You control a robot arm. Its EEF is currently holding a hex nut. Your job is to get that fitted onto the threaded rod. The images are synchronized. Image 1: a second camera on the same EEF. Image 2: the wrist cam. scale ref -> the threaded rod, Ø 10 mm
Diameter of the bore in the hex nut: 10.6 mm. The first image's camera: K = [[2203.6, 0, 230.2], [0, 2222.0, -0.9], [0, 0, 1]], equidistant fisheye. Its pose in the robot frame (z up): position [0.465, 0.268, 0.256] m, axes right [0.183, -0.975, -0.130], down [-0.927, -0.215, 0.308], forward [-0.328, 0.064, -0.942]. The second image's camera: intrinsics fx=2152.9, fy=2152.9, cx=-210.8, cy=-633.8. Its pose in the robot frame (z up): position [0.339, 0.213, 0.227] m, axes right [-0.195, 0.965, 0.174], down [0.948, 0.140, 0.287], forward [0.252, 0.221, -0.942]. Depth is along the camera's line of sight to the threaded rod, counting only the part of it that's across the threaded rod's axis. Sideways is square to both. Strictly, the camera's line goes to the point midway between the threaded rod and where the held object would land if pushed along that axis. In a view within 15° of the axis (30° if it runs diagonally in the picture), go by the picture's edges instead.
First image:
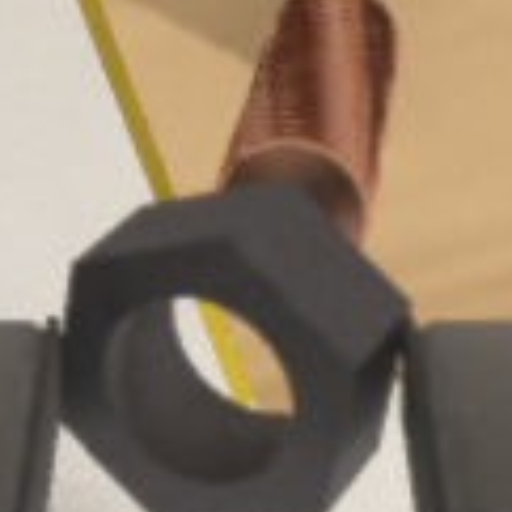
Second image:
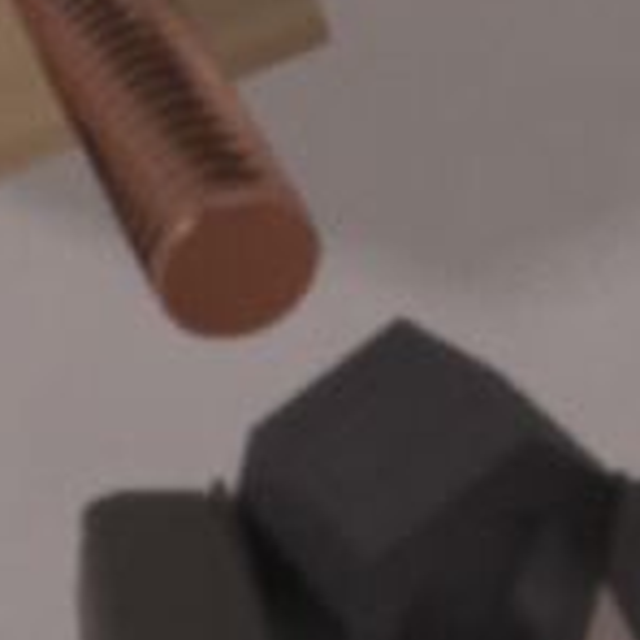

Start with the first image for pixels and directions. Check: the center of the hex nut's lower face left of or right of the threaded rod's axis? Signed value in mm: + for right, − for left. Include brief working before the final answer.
Leading end at (262, 325), threaded rod at (290, 215)
Gap along the axis ≈ 14.7 mm
Pushed straight on, it lands at (290, 216)
Its miss has a component of 0.7 px right
Scale that way ≈ 16.55 px/mm
Offset = 0.7 / 16.55 = 0.0 mm
=> 0.0
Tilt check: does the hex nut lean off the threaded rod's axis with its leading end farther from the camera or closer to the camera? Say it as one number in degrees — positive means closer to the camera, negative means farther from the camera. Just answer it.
4
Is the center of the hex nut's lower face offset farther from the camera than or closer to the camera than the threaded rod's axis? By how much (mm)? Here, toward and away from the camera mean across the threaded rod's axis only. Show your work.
The first image: leading end at (262, 325), threaded rod at (290, 215)
The second image: leading end at (353, 479), threaded rod at (240, 270)
Let g be the gap along the axis, d the offset away from the first image's camera, and s the offset to the right in the first image
s ≈ 0.0 mm
In the first image it looks 6.1 mm out along the axis: 0.41 g + 0.91 d = 6.1
In the second image it looks 10.3 mm out along the axis: 0.7 g - 0.54 d - 0.46 s = 10.3
Solving: g = 14.8 mm, d = 0.1 mm
=> farther, 0.1 mm
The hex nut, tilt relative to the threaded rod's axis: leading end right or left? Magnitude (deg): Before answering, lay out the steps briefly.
Leading end at (262, 325)
10 mm back along its center line: (184, 406)
If it were straight, that would be at (238, 413)
The difference has a component of 55.1 px left
At about 19.86 px/mm, that's 55.1 / 19.86 = 2.8 mm
Its back end leans asin(2.8 / 10) = 16° that way, so its leading end points right
=> right, 16 degrees
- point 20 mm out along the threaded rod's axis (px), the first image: (249, 368)
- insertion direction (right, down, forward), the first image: [0.13, -0.31, 0.94]
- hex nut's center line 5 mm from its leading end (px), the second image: (426, 555)
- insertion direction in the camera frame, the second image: [-0.17, -0.29, 0.94]
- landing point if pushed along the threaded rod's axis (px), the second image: (239, 269)
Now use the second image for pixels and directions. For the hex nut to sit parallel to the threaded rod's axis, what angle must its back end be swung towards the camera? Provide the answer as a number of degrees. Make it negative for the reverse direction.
8
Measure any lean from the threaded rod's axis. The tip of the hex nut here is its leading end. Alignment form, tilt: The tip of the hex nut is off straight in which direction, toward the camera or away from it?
The tip is off straight by 8° toward the camera.
